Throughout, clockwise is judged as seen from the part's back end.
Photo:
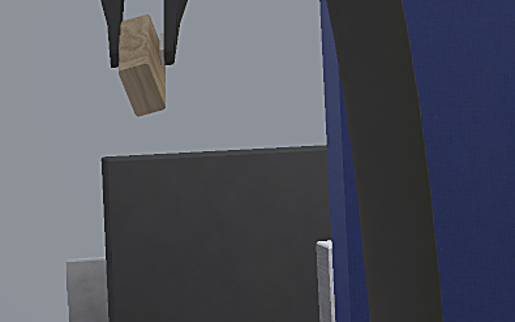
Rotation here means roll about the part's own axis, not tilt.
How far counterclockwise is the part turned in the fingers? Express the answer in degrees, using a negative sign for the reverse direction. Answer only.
-15
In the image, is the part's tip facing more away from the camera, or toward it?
Toward
